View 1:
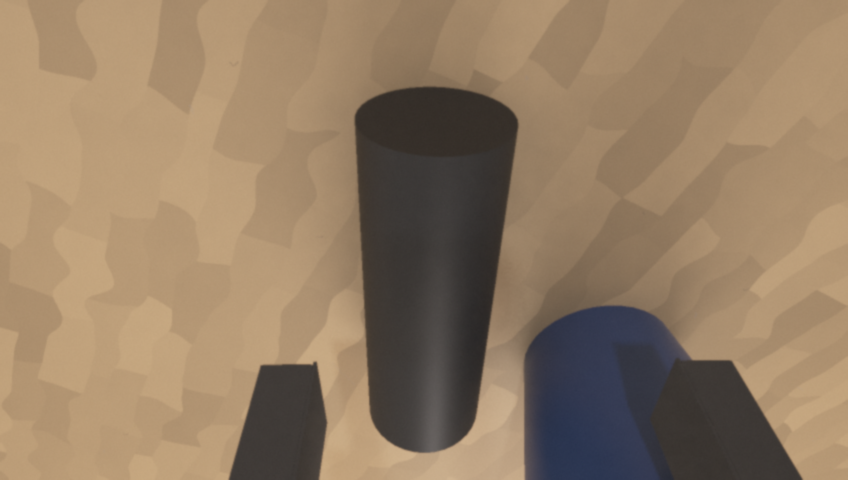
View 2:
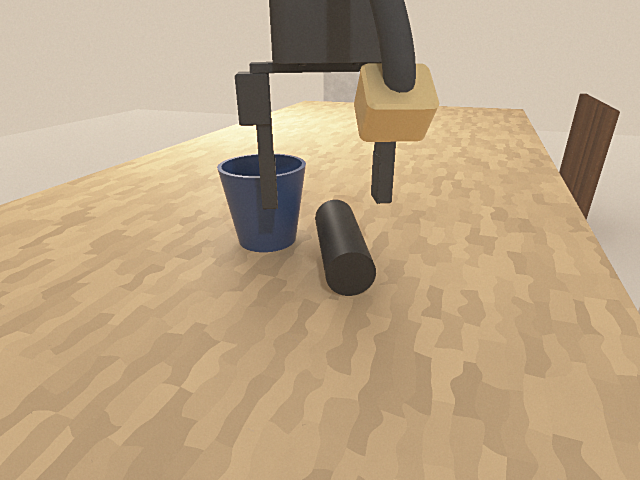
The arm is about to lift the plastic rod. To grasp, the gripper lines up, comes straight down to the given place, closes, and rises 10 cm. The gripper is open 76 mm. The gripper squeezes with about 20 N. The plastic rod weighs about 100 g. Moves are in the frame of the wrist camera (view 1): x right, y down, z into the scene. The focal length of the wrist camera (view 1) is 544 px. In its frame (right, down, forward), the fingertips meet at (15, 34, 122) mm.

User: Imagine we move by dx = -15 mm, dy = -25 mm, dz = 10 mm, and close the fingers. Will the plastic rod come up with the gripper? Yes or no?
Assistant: No
